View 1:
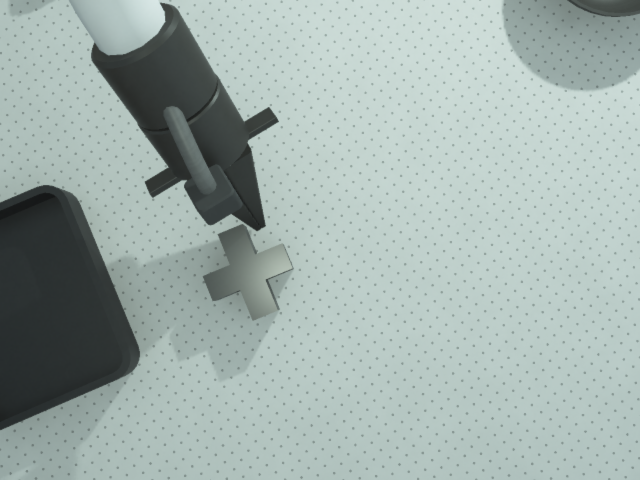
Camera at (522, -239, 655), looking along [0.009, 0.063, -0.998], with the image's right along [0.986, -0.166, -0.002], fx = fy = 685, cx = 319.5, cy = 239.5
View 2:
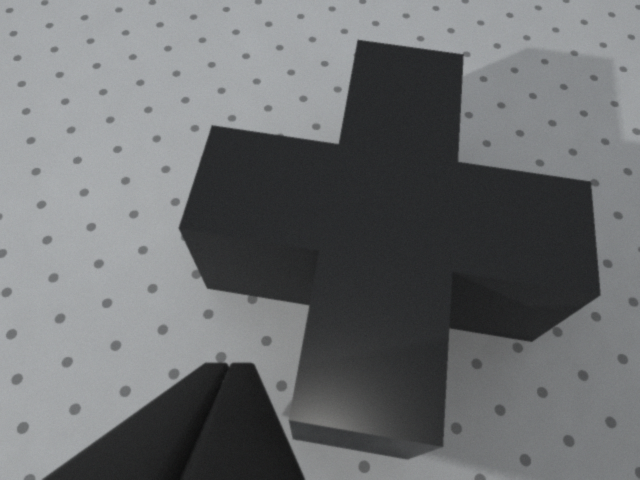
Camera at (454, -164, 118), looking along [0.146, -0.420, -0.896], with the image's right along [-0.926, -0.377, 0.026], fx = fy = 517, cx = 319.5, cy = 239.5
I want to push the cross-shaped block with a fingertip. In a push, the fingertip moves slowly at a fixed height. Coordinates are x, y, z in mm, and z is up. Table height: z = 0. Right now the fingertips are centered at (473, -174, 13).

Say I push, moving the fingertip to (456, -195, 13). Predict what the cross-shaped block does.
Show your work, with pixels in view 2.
The push goes from (231, 401) to (352, 335).
In view 2, it goes mostly right.
The center of mass is at (381, 240). Projected to the push's height, it's at (379, 245).
The push's line passes below the center of mass.
Pushing right, below the center of mass, turns it counterclockwise.
Answer: It slides, and turns counterclockwise by about 20° (seen from above).
